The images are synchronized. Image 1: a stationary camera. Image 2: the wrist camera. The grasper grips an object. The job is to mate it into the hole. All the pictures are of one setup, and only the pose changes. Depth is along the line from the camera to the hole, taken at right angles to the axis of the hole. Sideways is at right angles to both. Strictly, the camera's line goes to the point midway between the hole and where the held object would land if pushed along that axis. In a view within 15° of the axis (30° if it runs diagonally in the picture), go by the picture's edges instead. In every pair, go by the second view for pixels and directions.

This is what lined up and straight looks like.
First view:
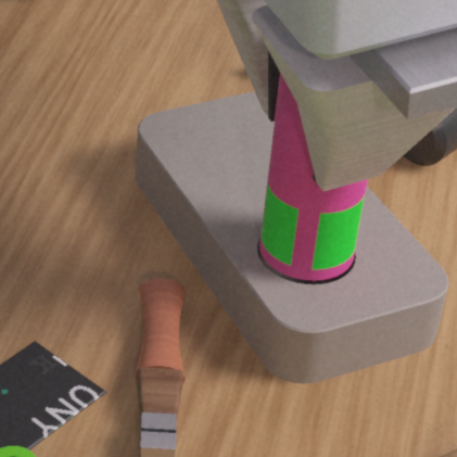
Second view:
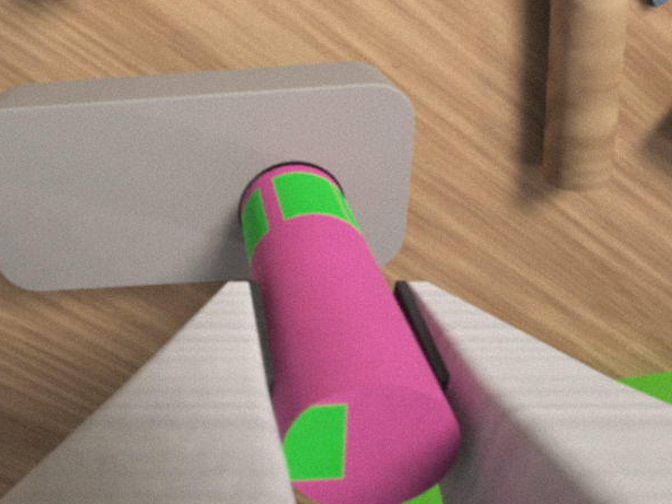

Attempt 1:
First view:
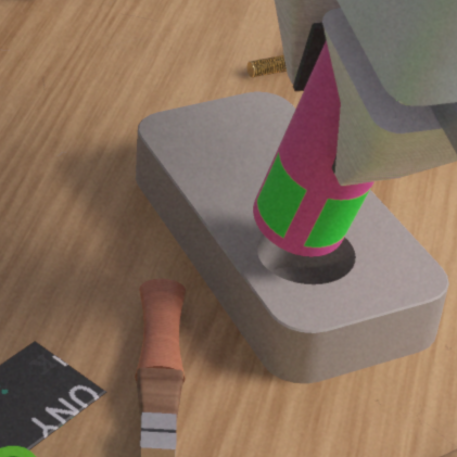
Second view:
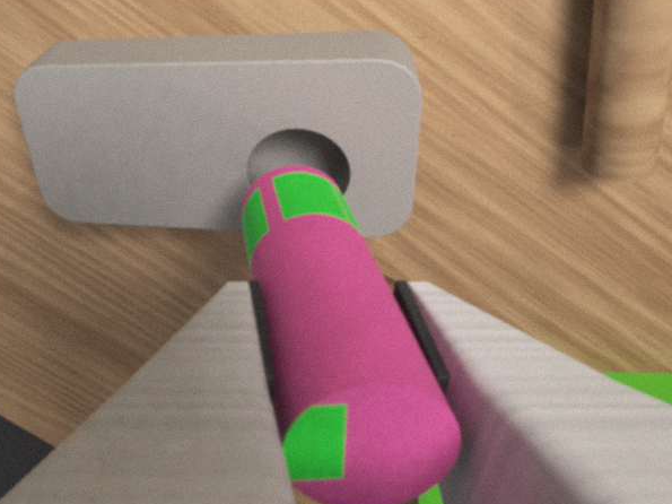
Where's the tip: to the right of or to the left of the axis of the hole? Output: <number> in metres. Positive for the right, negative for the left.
0.000

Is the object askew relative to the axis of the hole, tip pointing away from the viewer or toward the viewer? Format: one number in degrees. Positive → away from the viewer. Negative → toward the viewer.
8

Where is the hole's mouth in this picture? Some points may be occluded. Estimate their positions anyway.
(297, 173)

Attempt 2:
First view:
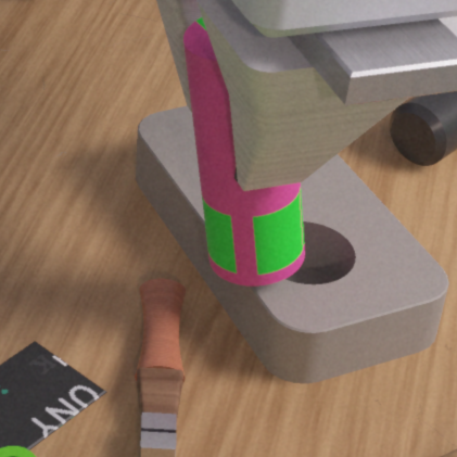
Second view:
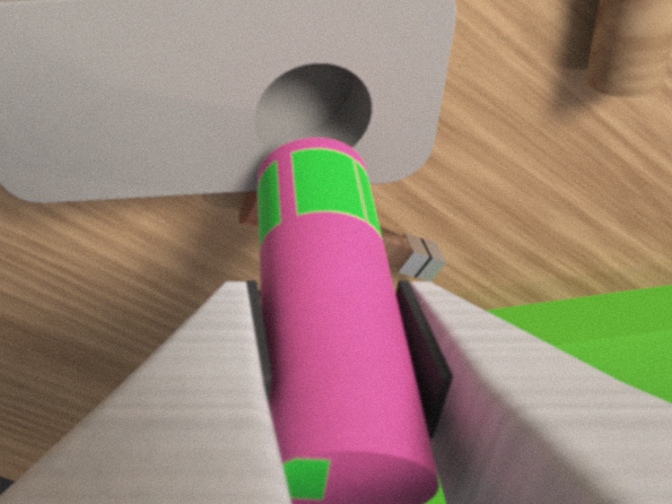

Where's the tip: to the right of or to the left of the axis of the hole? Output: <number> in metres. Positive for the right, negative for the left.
-0.004

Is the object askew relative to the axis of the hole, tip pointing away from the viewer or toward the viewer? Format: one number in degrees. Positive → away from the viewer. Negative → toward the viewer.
-6

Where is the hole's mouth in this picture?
(313, 116)

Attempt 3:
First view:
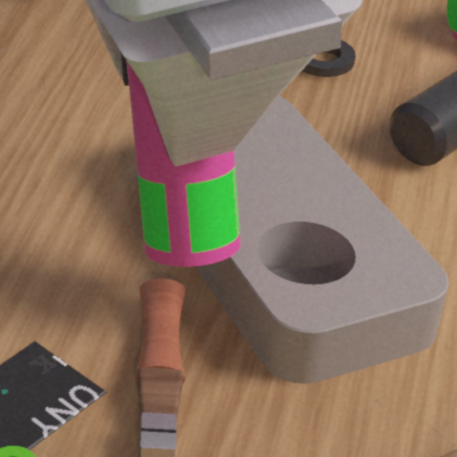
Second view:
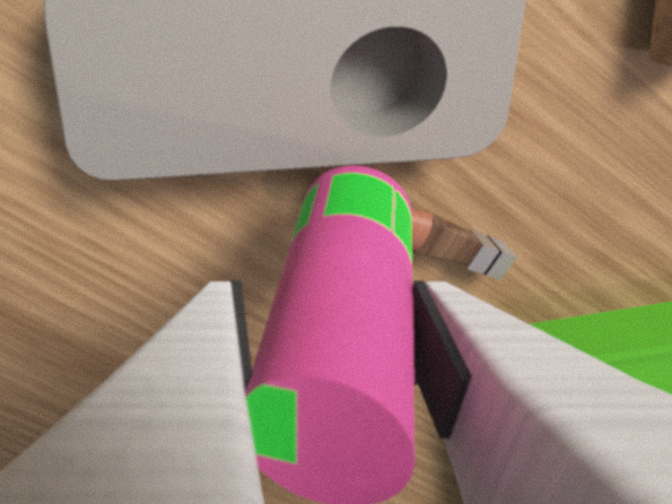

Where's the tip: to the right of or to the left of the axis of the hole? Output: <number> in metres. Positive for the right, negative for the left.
-0.004

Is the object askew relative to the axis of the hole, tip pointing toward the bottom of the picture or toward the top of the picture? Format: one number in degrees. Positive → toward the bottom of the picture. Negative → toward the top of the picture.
-1

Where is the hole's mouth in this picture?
(388, 83)
